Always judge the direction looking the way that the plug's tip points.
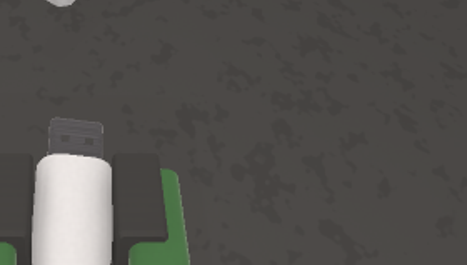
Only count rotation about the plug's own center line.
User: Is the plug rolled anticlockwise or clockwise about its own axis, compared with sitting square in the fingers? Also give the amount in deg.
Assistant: Clockwise, 9°

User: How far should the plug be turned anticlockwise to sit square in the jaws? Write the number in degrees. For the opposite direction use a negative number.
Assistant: +9
